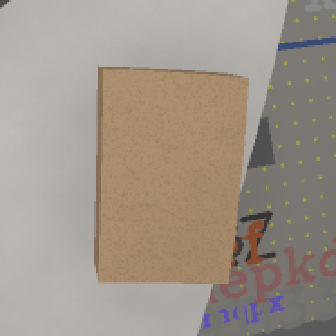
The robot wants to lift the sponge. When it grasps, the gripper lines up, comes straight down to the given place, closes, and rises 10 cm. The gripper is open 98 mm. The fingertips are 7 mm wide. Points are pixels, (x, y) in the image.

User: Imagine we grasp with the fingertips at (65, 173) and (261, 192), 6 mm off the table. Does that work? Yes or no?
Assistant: Yes
